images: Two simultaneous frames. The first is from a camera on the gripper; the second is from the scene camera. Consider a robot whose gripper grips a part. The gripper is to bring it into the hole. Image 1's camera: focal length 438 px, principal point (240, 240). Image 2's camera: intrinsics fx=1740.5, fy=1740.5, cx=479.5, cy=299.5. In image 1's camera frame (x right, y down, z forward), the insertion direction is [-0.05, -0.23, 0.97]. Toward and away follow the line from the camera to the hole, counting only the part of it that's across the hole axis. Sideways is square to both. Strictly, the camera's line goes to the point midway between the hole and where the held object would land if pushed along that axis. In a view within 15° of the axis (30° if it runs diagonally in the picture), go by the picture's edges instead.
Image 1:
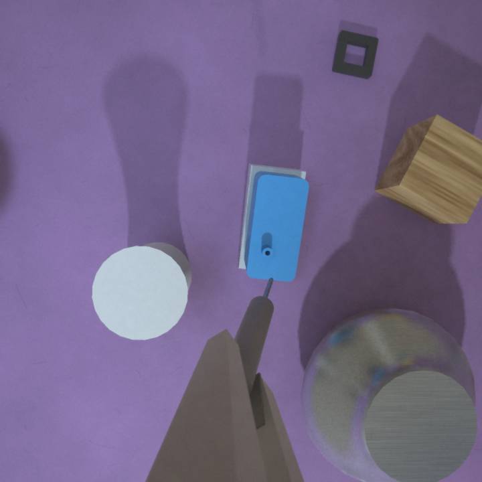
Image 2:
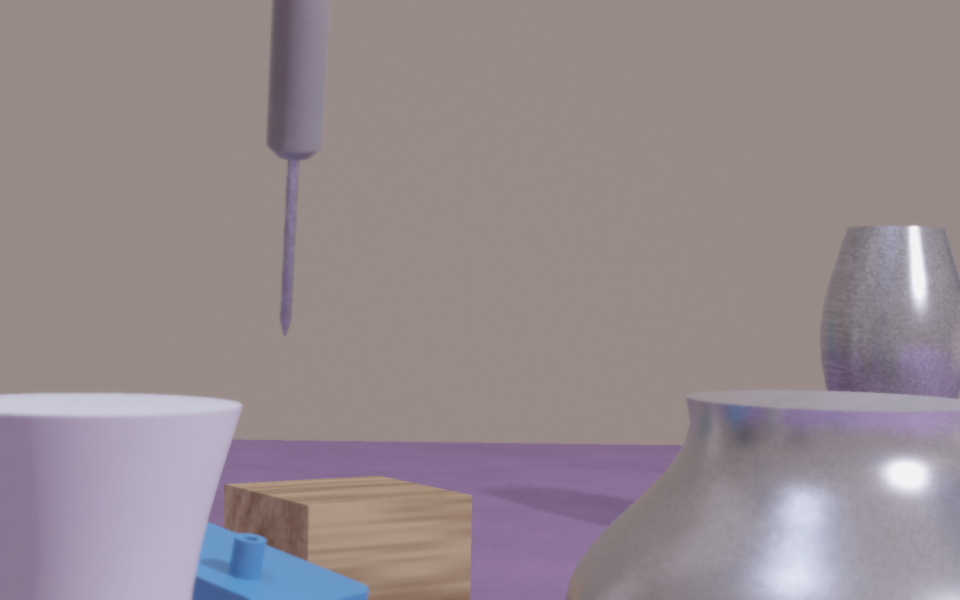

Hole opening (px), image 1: (267, 253)
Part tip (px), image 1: (271, 277)
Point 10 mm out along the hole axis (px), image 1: (269, 257)
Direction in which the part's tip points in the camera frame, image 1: [0.18, -0.24, 0.95]
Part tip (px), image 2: (284, 335)
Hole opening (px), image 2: (250, 538)
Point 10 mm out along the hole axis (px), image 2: (259, 488)
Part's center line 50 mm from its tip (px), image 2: (297, 74)
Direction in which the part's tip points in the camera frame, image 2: [-0.08, 0.94, 0.33]
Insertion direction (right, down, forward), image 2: [-0.18, 0.98, 0.12]
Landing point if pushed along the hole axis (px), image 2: (249, 542)
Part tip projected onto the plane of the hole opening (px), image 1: (263, 255)

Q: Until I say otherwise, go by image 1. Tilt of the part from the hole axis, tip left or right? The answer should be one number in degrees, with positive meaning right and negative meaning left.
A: 13

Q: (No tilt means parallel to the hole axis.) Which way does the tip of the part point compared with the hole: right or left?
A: Right
